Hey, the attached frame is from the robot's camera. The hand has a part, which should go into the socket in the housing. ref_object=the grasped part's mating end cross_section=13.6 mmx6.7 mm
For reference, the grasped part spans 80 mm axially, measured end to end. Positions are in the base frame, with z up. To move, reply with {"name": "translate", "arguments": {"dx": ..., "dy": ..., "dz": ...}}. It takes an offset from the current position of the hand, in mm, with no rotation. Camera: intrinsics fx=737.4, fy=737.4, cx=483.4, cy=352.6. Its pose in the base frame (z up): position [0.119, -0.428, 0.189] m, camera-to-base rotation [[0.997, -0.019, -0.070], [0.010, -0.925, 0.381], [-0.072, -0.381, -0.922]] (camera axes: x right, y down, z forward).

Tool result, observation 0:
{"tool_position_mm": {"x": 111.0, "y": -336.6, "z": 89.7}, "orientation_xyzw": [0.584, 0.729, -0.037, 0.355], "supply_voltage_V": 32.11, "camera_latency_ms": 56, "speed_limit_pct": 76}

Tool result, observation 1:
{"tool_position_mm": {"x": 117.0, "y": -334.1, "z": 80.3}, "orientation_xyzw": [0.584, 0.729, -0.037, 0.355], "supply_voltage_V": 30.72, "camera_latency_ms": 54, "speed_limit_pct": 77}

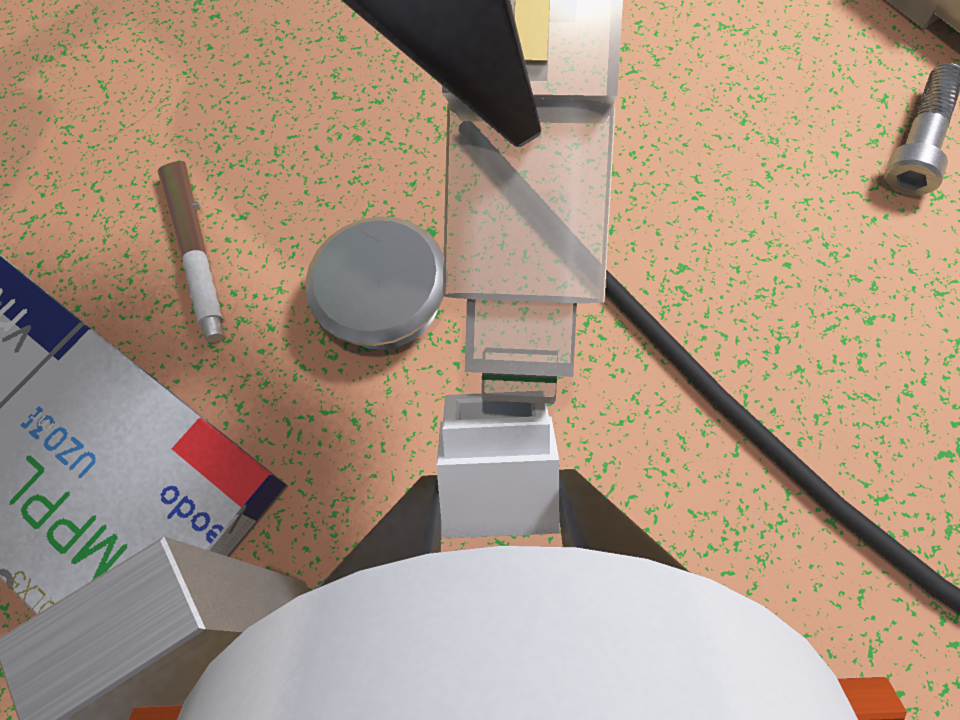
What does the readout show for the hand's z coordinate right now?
80.3
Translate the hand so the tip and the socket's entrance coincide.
{"name": "translate", "arguments": {"dx": -4.7, "dy": -0.5, "dz": -3.6}}
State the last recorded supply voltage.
30.72 V
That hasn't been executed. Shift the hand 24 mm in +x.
{"name": "translate", "arguments": {"dx": 24.0, "dy": 0.0, "dz": 0.0}}
